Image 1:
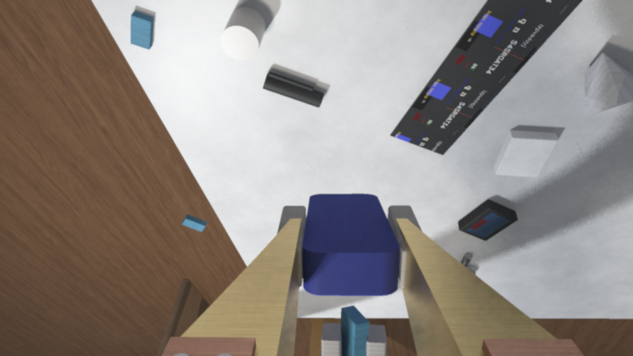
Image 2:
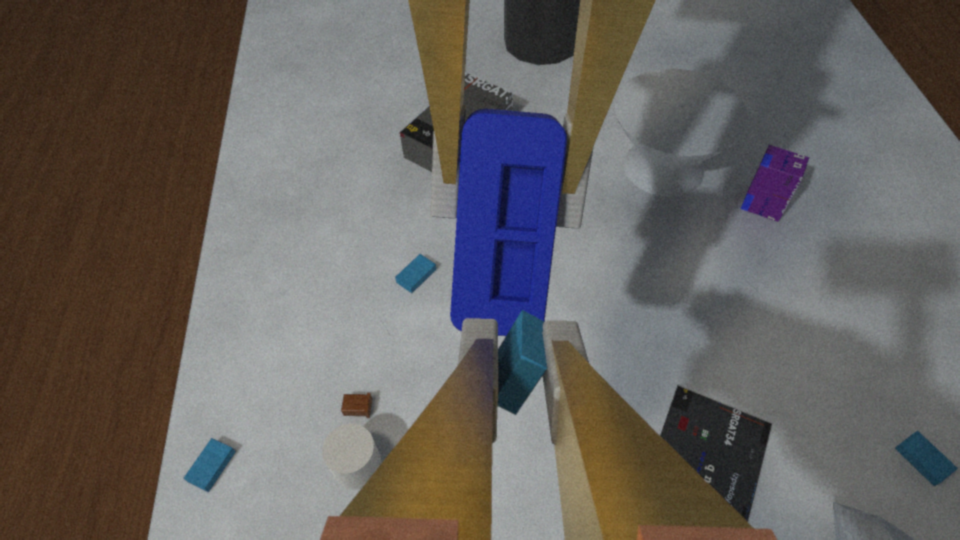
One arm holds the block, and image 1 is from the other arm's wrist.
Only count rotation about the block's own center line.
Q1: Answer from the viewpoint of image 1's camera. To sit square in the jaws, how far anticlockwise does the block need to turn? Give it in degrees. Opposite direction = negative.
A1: -28
